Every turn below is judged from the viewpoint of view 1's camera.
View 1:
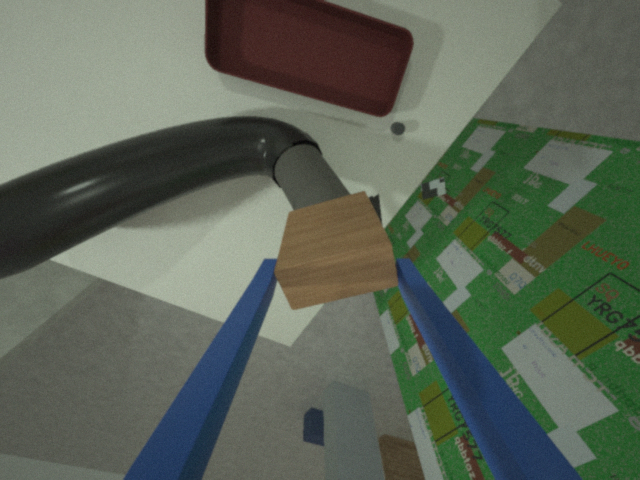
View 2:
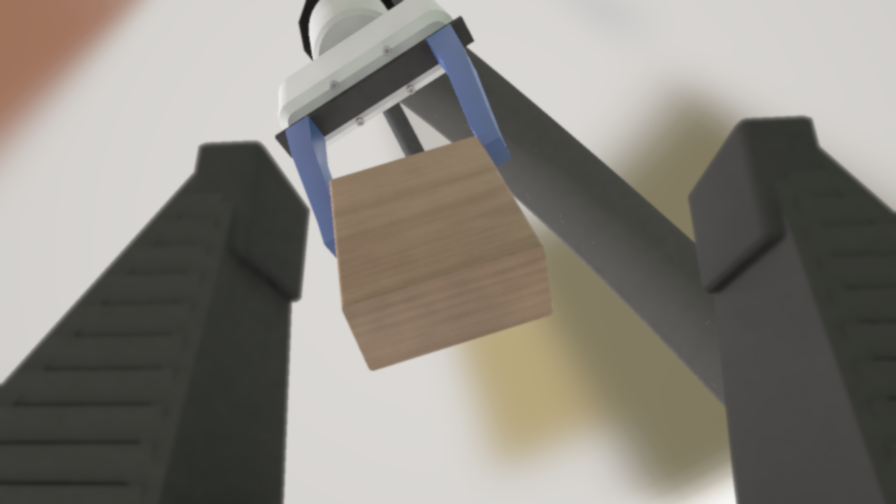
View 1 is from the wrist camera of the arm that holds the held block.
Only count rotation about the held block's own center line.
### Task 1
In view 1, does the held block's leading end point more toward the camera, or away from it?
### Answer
Away
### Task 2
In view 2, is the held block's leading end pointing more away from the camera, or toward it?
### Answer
Toward
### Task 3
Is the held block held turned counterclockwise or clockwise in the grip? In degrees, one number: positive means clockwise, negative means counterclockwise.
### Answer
-15.9
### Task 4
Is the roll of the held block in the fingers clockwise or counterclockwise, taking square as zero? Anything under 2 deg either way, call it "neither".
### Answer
Counterclockwise
